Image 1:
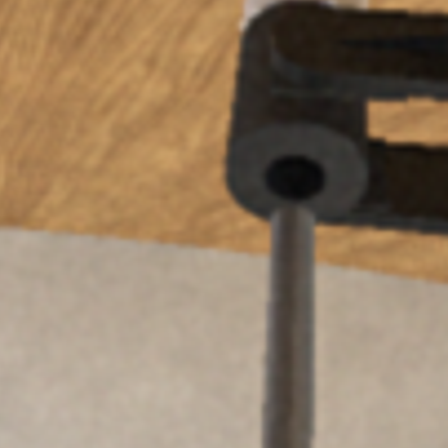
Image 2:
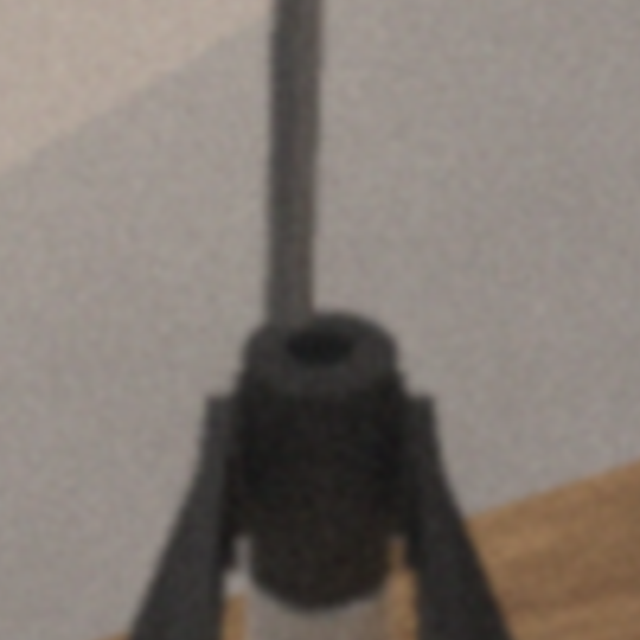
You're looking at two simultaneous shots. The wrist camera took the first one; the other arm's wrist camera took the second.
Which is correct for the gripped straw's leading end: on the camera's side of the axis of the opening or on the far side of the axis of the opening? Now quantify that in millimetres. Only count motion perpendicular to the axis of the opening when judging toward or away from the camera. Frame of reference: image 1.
far side, 3.9 mm
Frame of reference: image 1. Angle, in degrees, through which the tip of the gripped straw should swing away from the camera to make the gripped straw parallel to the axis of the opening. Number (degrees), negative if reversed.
-2.0
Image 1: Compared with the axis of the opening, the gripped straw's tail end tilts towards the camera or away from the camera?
towards
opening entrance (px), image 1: x=295, y=178
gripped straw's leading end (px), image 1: x=293, y=222
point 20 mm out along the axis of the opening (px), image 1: x=288, y=282
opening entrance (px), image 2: x=319, y=347
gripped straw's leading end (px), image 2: x=287, y=313
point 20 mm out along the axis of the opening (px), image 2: x=319, y=199
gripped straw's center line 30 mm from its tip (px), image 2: x=295, y=85
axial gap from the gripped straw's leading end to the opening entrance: 4.7 mm
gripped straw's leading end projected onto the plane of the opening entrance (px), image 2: x=288, y=347
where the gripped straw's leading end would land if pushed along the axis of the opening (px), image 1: x=294, y=199
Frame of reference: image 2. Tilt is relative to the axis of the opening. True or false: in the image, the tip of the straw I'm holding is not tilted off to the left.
False
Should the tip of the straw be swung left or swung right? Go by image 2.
It should be swung right.
